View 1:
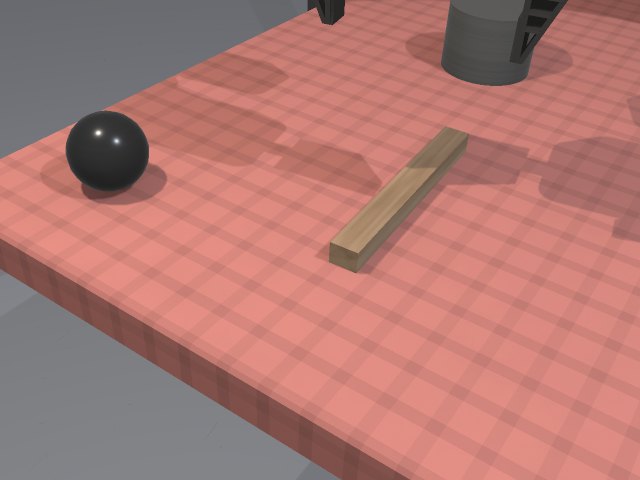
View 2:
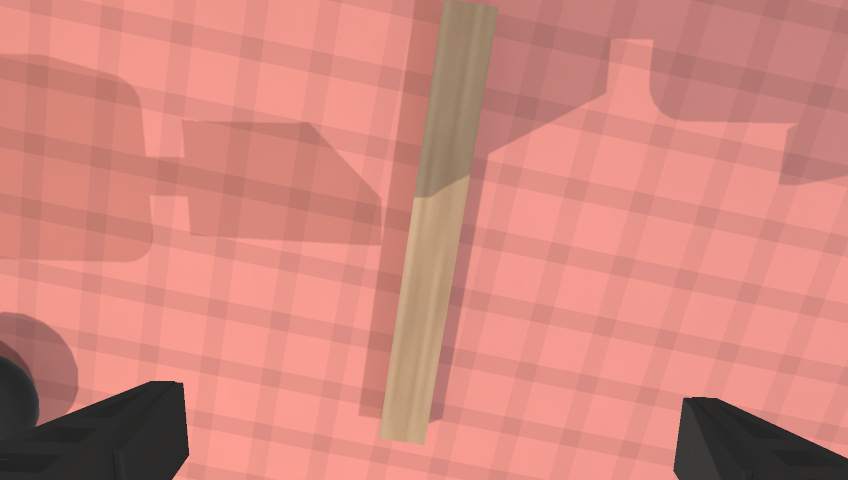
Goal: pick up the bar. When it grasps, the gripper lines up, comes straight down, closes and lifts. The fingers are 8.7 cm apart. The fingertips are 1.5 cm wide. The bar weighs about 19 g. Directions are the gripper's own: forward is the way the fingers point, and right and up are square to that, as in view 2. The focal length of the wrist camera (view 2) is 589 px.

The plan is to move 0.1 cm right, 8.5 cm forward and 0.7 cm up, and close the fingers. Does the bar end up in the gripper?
No

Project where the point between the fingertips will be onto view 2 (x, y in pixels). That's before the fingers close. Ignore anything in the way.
[436, 258]

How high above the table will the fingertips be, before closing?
1.7 cm
